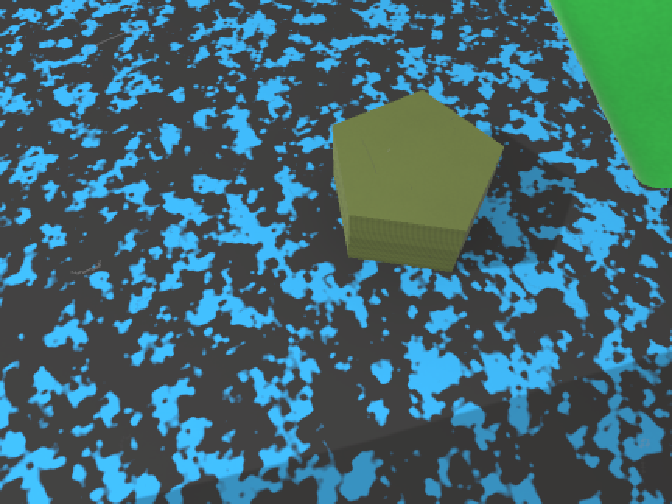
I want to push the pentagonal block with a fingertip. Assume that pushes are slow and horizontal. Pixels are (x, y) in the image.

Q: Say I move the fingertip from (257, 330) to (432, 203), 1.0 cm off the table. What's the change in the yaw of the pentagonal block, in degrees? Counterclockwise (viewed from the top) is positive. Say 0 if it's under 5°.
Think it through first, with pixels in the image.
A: In the image, it goes mostly right.
The center of mass is at (410, 182). Projected to the push's height, it's at (409, 187).
The push's line passes below the center of mass.
Pushing right, below the center of mass, turns it counterclockwise.
Answer: 11
